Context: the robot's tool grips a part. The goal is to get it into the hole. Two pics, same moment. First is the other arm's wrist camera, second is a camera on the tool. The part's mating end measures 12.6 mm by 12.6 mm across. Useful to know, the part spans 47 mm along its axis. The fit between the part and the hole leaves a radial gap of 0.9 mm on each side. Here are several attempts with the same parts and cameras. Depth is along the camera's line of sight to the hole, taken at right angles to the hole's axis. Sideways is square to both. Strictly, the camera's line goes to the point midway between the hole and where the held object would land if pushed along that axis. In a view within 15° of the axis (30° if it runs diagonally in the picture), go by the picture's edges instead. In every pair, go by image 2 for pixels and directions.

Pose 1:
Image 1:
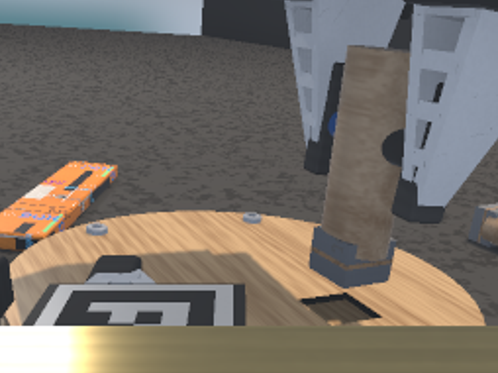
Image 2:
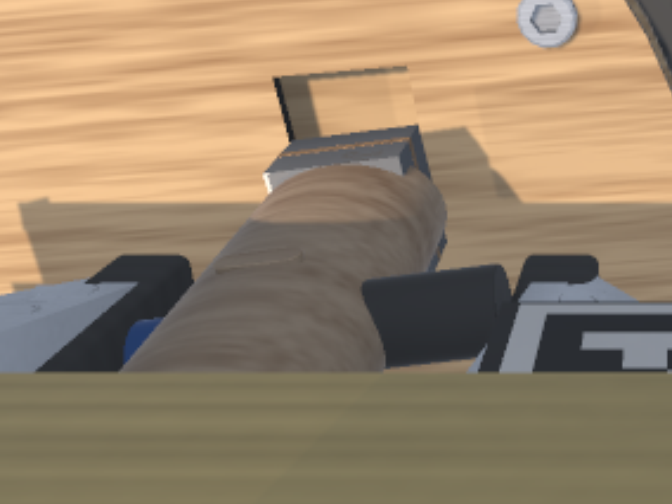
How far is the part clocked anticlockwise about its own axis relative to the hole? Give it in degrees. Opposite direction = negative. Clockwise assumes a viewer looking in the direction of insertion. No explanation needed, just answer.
3
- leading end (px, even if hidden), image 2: (373, 189)

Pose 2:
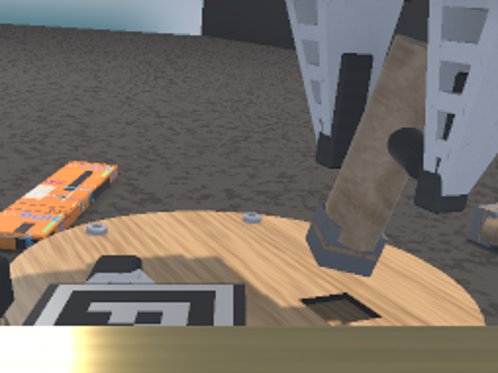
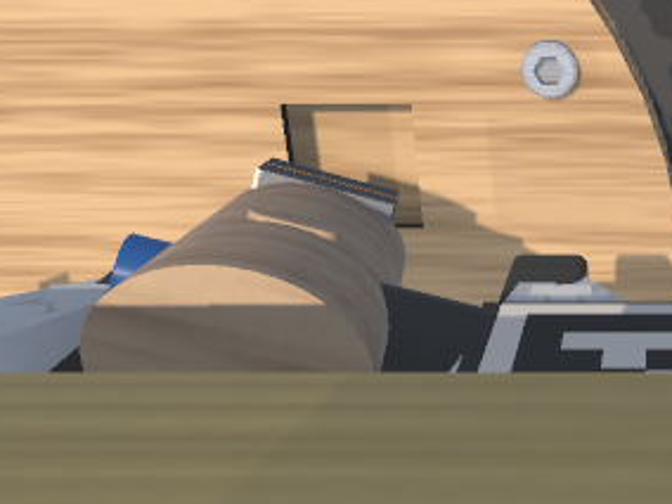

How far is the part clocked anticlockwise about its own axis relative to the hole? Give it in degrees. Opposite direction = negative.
-18
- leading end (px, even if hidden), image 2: (323, 233)

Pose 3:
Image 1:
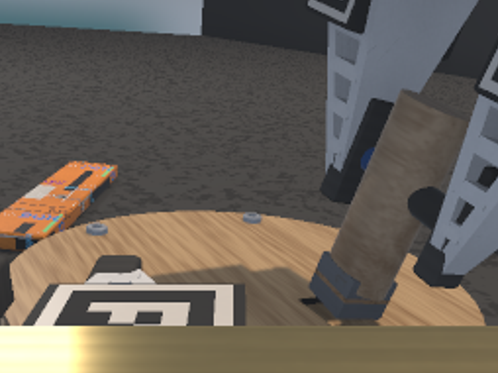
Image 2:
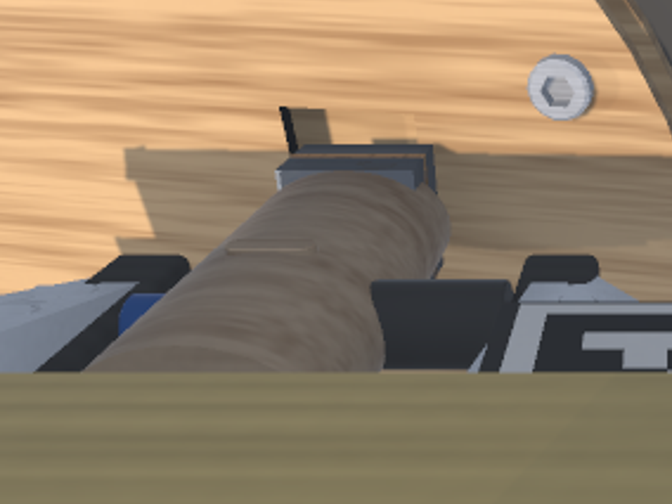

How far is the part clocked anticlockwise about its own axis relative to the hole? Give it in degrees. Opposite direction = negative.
0
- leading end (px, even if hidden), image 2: (377, 203)

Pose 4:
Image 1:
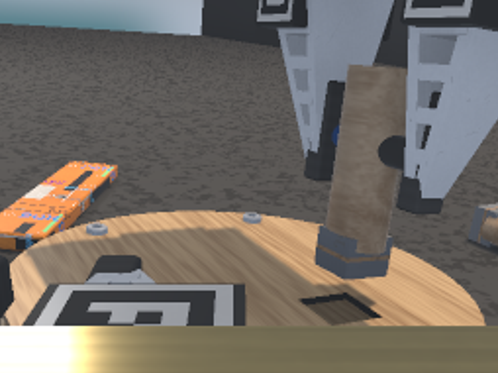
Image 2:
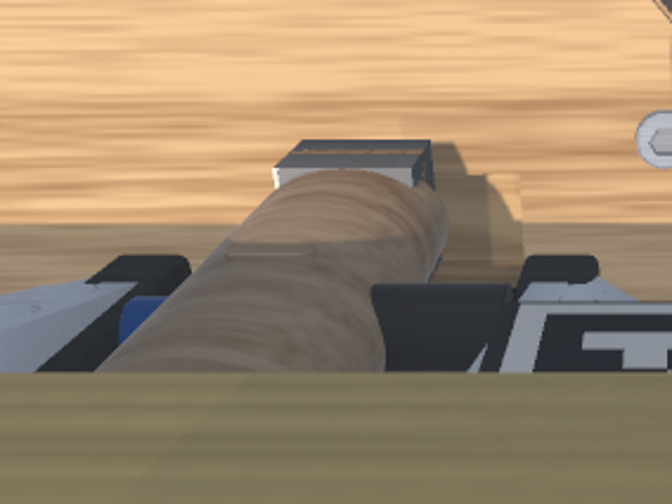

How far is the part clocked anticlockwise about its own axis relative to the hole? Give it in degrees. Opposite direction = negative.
1
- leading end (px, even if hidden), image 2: (375, 198)

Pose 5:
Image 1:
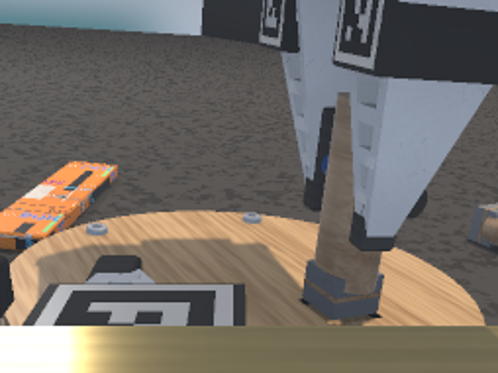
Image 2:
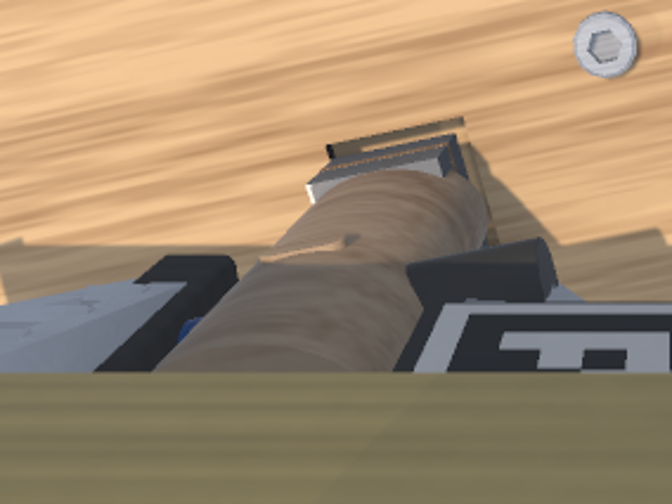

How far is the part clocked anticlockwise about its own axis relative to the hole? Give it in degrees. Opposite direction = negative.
0
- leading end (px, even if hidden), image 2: (414, 203)
